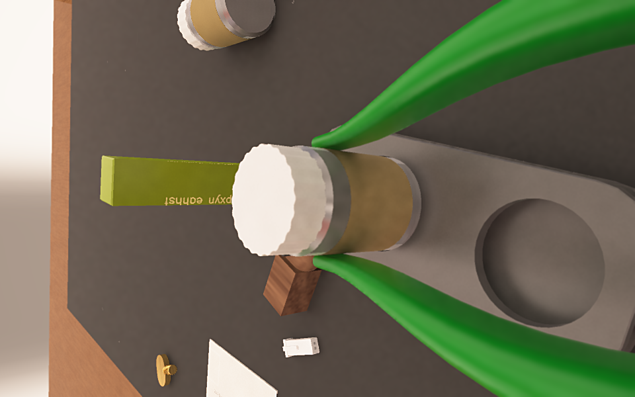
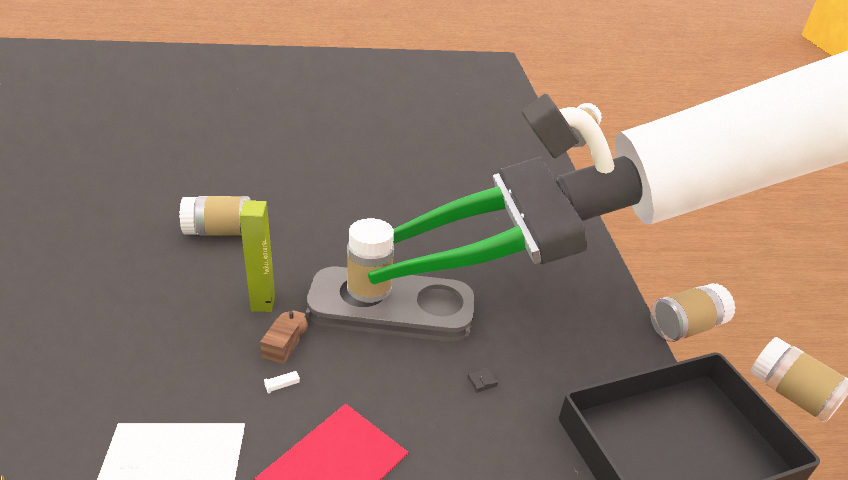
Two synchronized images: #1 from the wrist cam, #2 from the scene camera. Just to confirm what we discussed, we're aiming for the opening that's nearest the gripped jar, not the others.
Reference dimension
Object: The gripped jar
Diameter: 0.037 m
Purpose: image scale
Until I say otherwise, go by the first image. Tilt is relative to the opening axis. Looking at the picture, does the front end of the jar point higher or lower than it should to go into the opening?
lower
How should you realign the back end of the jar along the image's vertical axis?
Tilt it down
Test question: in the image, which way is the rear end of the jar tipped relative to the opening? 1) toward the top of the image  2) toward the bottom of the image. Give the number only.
1
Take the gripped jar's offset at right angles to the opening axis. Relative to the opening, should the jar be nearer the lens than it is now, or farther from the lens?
Farther
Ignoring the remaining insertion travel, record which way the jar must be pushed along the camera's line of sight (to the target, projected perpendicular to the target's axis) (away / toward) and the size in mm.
Away, 5 mm
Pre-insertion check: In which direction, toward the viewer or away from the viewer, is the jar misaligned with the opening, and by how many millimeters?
Toward the viewer, 5 mm
